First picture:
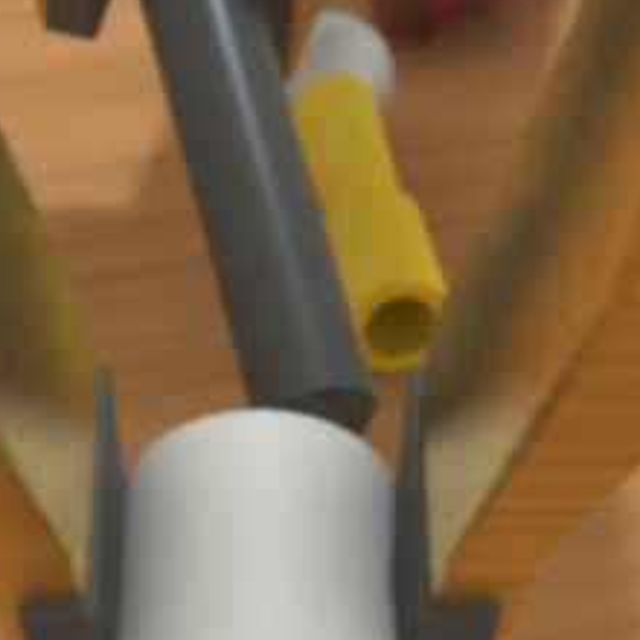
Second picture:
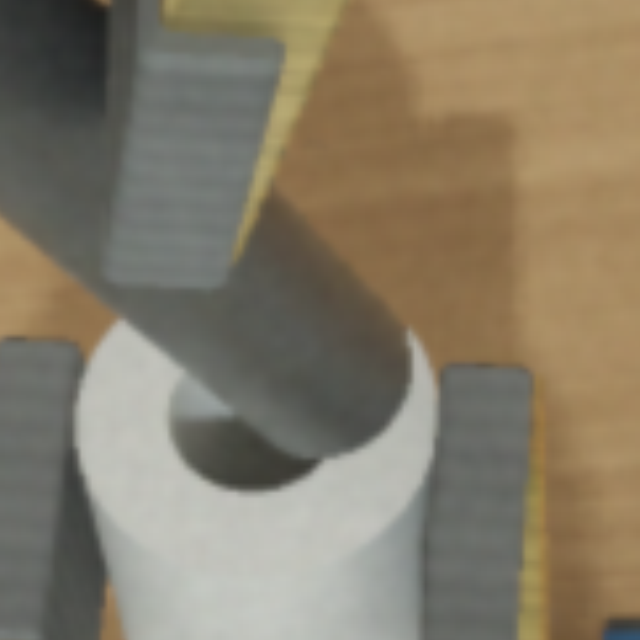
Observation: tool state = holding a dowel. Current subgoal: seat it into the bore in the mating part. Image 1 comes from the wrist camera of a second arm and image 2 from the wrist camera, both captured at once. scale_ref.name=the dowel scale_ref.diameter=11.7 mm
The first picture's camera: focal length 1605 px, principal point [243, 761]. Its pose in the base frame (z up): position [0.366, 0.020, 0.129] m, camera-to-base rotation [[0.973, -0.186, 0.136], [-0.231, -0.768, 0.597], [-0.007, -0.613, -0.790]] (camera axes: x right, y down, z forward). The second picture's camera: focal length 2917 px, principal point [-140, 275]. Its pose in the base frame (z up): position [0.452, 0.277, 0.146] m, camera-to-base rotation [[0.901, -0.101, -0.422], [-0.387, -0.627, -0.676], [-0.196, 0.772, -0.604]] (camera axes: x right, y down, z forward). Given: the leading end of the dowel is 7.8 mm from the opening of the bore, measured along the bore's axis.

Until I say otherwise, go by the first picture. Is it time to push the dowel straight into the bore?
No. Swing the dowel's back end 13.6° to the right and 13.8° away from the viewer, pivoting on its tip. Move the dowel 5.7 mm to the left and 1.0 mm away from the viewer. Then push it straight in.
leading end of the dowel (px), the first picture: [320, 430]
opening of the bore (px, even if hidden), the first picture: [259, 503]
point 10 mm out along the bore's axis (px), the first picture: [259, 420]
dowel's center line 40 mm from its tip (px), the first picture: [221, 82]
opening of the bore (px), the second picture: [254, 414]
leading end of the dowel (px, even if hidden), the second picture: [330, 376]
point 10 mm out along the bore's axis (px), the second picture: [244, 339]
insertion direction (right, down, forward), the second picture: [0.18, 0.53, 0.83]
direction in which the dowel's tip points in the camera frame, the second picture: [0.44, 0.32, 0.84]
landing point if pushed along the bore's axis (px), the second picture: [336, 433]
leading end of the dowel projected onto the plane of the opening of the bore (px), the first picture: [321, 496]
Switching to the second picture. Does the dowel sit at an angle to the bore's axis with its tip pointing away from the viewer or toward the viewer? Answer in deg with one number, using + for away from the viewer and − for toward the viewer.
10.4
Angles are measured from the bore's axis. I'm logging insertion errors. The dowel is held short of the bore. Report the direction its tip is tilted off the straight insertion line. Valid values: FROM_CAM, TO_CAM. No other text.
FROM_CAM
